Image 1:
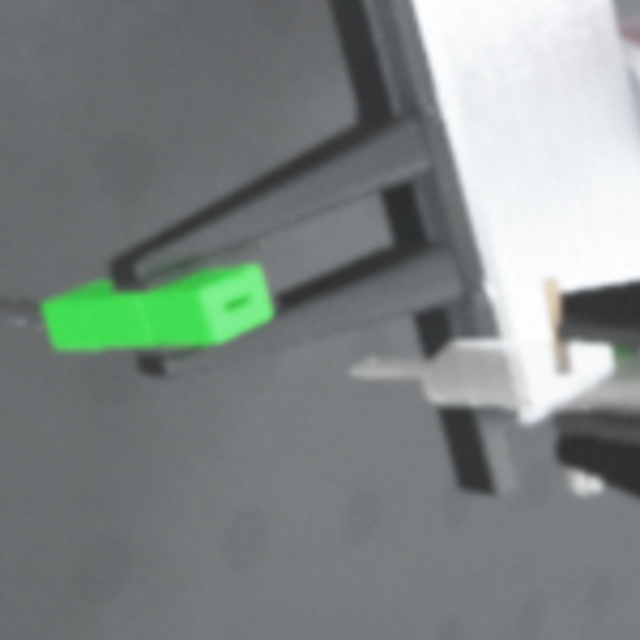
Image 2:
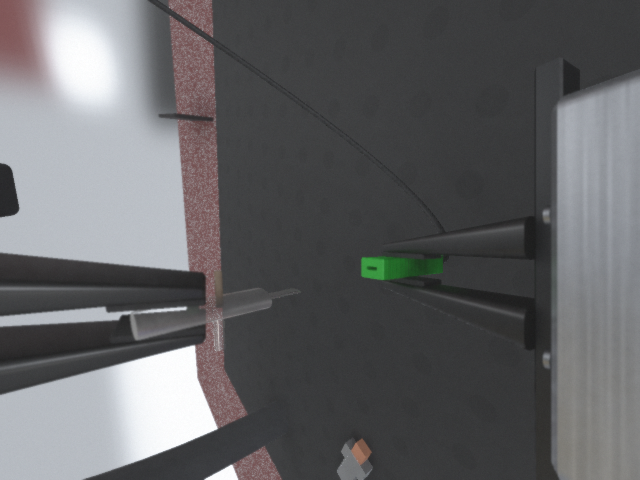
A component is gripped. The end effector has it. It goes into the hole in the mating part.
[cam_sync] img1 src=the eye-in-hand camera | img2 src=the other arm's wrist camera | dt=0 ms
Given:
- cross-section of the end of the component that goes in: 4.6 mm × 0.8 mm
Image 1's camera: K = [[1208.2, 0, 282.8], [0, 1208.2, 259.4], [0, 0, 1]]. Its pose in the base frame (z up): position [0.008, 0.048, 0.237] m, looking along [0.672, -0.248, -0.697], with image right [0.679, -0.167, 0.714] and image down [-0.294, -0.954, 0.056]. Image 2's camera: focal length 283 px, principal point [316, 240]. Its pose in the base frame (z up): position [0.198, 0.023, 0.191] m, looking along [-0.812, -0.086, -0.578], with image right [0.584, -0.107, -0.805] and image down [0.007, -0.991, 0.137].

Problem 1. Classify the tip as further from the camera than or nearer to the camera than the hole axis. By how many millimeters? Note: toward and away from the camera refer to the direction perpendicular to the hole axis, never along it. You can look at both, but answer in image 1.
Nearer, 6 mm
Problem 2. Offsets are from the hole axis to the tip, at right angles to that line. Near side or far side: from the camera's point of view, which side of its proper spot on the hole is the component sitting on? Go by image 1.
Near side
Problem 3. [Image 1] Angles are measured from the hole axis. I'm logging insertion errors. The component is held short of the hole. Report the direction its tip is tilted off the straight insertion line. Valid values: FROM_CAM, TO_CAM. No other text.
TO_CAM
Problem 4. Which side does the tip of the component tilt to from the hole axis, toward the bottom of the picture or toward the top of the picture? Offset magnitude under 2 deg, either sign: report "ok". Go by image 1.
Up
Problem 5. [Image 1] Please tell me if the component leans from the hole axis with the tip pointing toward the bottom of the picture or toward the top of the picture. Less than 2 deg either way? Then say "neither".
Up
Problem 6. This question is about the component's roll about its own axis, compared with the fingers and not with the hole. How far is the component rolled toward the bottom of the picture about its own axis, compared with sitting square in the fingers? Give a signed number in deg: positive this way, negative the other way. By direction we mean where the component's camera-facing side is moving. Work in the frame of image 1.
15
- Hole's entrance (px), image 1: [238, 303]
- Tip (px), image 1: [360, 367]
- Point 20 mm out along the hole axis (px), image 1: [336, 295]
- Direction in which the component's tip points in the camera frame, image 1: [-0.74, 0.03, 0.67]
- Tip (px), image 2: [296, 290]
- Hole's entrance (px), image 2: [371, 268]
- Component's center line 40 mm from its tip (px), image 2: [176, 316]
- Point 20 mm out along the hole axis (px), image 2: [332, 271]
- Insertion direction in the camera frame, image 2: [0.81, 0.00, 0.59]
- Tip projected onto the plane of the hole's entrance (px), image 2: [356, 283]
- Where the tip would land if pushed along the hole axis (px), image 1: [207, 369]
